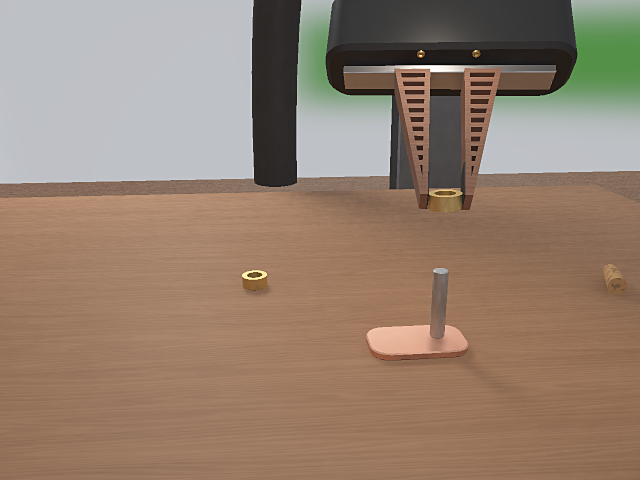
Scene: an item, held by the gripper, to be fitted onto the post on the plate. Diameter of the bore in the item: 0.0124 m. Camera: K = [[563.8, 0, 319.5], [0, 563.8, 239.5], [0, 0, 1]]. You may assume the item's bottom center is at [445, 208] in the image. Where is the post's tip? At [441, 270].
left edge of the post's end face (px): [434, 269]
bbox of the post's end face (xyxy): [434, 267, 447, 272]
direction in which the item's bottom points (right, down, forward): [0.05, 0.95, 0.31]
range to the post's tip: 35.4 cm
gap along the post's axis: 39.1 mm
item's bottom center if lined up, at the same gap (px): [445, 208]
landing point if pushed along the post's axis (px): [441, 270]
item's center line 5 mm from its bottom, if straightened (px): [445, 200]
